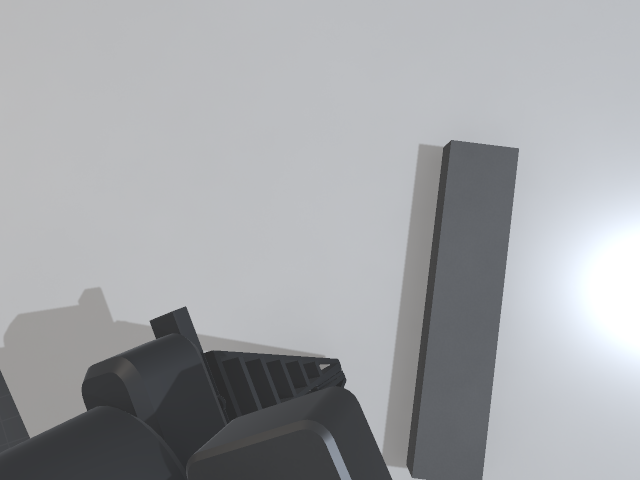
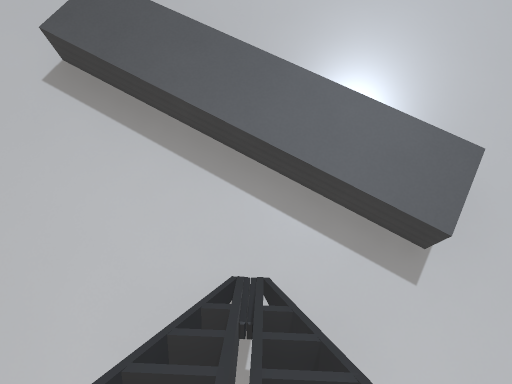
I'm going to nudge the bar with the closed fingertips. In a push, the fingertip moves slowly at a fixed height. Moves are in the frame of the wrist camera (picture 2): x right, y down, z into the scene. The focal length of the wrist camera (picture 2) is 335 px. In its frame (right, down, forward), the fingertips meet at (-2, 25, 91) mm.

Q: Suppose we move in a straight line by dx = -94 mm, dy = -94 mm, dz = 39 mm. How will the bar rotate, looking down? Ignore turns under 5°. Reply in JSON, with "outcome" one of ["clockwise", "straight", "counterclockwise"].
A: {"outcome": "straight"}

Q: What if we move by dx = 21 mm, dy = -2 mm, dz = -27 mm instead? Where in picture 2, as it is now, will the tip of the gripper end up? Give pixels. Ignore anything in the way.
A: (356, 310)

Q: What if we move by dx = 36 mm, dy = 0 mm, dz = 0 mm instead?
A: (382, 284)
